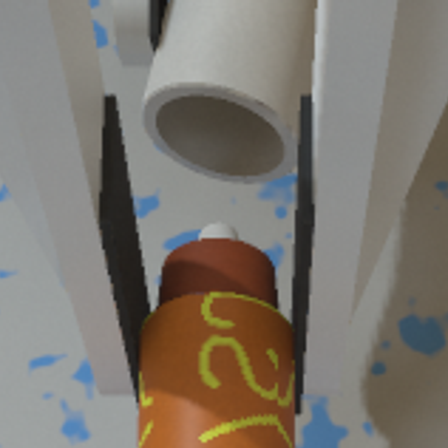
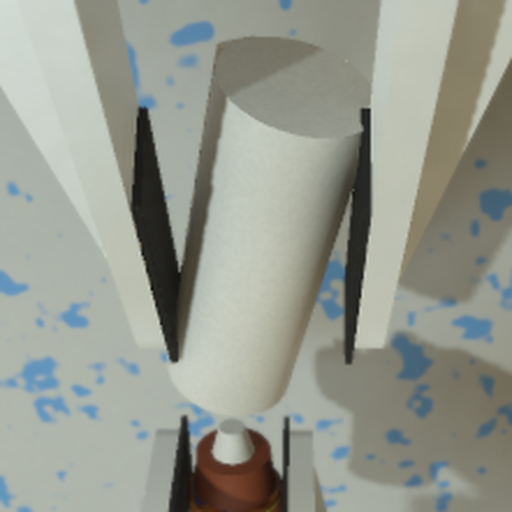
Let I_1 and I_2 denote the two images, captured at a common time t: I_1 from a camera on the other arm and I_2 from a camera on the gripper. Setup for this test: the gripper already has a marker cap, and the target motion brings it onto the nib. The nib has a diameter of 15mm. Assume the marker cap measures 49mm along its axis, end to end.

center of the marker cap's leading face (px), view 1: (220, 138)
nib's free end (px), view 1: (219, 235)
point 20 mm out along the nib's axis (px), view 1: (220, 97)
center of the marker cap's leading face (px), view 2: (228, 370)
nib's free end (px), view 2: (232, 426)
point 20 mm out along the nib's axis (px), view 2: (226, 328)
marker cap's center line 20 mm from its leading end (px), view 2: (251, 275)
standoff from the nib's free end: 12.9 mm
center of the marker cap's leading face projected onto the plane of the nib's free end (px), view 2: (232, 431)
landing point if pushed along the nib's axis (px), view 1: (219, 228)
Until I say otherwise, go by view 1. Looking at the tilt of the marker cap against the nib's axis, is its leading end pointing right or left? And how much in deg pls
12 degrees left
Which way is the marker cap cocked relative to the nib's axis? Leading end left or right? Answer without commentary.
left
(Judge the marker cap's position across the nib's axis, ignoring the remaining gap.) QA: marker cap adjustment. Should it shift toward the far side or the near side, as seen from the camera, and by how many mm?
Far side, 1.3 mm
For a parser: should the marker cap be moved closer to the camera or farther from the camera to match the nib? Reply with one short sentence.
It should be moved farther from the camera.
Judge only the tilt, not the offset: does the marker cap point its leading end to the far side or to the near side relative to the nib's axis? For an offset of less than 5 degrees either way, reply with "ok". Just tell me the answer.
far side
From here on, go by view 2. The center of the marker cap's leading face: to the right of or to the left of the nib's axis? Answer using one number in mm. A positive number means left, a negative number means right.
0.0
